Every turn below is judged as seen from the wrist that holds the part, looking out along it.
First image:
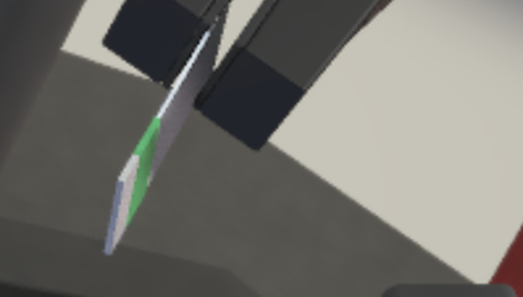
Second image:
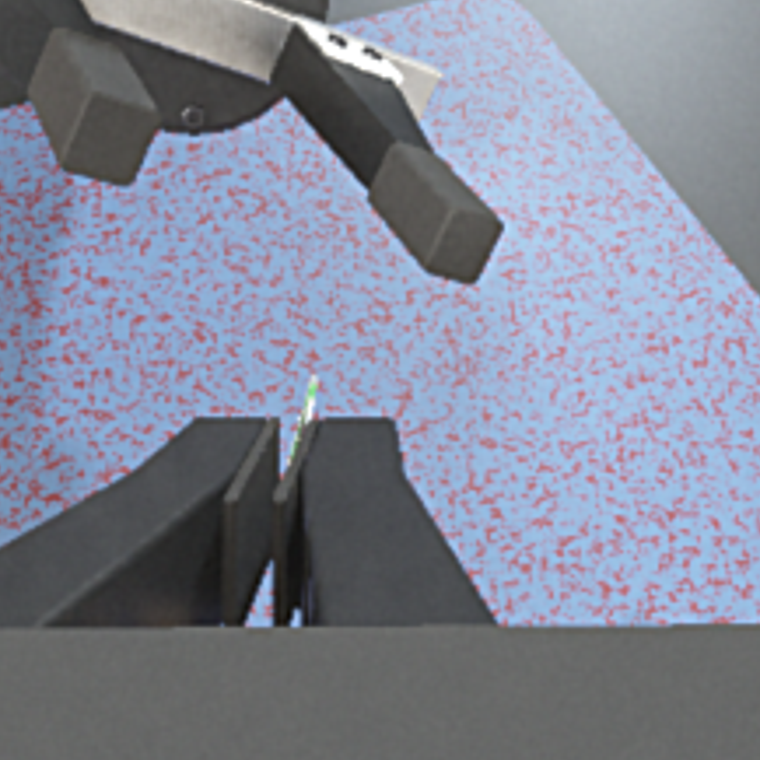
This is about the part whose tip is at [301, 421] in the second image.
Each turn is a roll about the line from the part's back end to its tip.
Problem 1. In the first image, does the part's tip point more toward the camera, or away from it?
toward

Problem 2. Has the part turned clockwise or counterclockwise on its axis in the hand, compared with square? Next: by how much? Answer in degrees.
clockwise, 15 degrees
